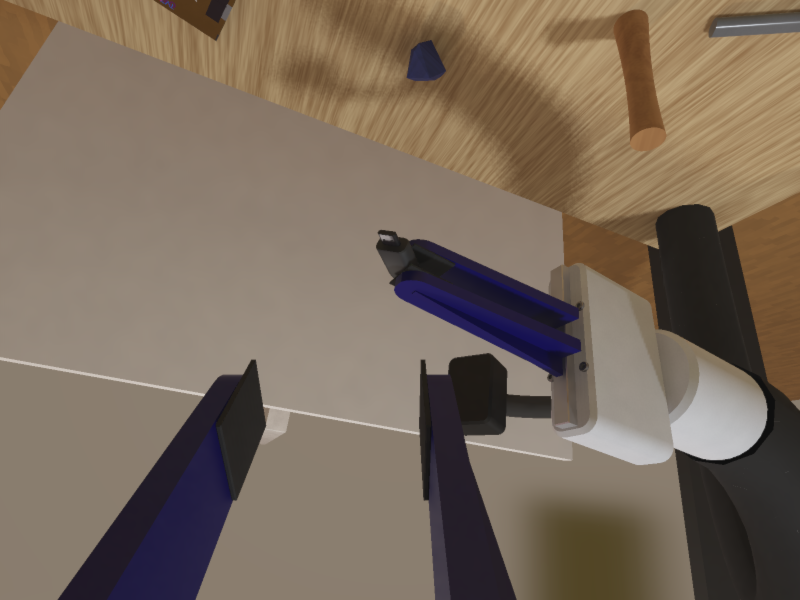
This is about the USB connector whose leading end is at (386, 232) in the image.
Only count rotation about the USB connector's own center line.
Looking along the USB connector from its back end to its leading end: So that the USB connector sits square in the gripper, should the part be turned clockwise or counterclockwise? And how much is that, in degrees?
clockwise, 15°
